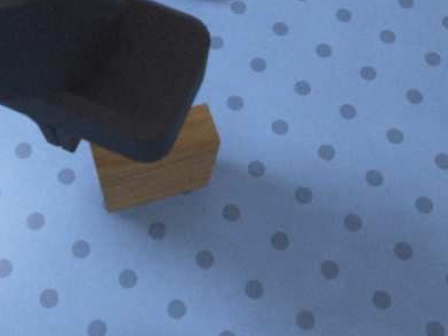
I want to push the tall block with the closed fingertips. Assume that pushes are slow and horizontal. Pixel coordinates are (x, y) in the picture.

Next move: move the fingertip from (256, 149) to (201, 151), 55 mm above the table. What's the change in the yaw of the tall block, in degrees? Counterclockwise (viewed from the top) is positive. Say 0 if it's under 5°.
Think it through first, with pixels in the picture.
In the picture, it goes mostly left.
The center of mass is at (153, 162). Projected to the push's height, it's at (153, 152).
The push's line passes through the center of mass.
Pushing left, through the center of mass, slides it with almost no turn.
Answer: 0
